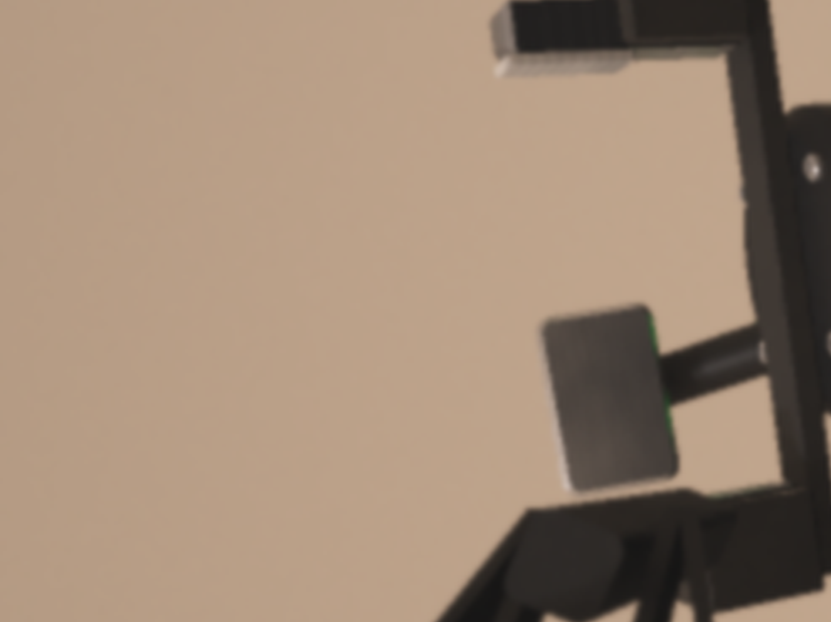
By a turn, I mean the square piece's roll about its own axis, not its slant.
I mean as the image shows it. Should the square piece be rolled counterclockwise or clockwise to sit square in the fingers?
Counterclockwise
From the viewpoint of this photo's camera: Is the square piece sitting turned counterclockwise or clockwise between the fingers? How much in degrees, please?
24° clockwise
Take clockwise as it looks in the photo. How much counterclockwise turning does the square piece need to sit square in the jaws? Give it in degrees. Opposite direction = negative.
24
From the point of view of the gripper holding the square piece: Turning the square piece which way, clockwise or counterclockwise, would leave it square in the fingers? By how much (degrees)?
24° counterclockwise
